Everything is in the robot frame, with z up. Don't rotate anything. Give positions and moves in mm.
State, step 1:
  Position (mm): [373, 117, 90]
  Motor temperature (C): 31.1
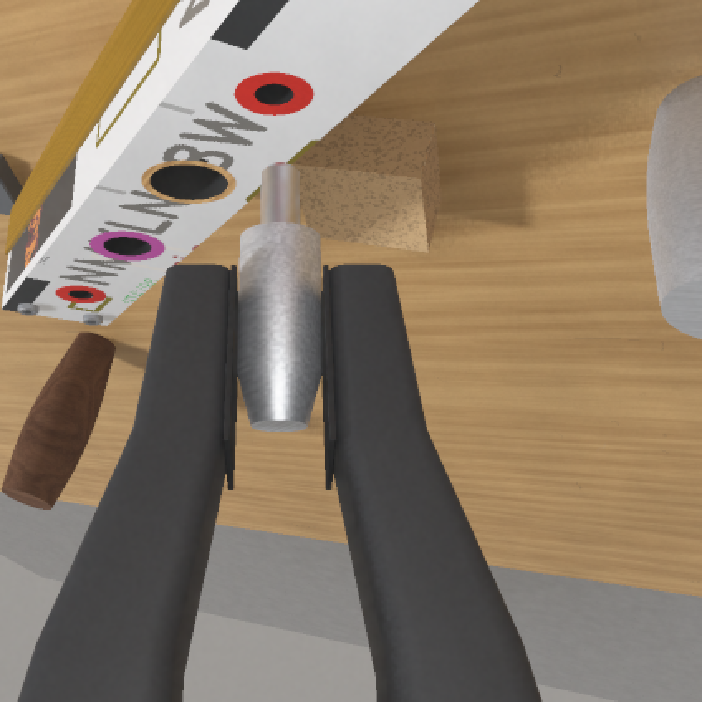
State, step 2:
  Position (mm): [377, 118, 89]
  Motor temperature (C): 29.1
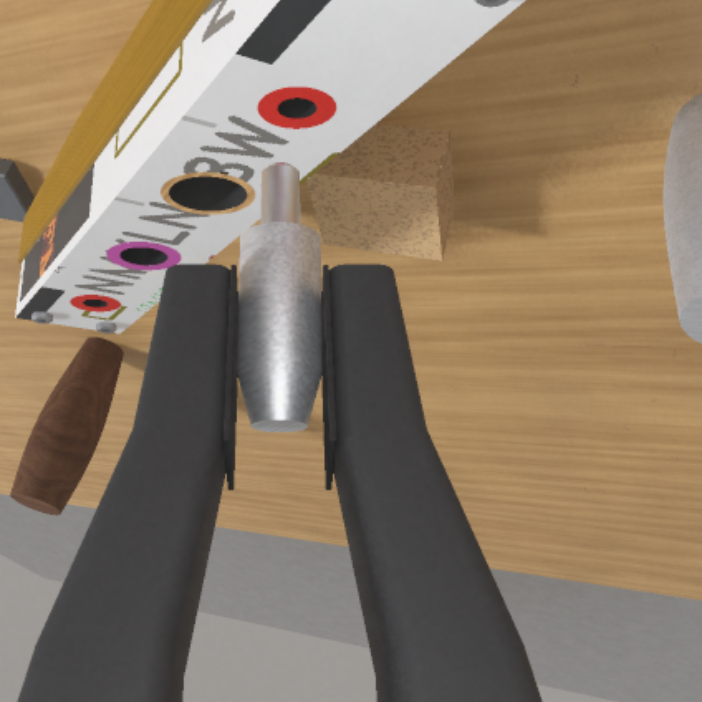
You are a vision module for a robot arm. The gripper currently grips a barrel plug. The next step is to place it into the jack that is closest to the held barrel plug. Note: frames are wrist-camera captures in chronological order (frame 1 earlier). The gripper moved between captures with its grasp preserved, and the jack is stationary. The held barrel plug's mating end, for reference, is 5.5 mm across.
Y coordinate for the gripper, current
118 mm
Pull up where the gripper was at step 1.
[373, 117, 90]
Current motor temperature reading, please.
29.1 C
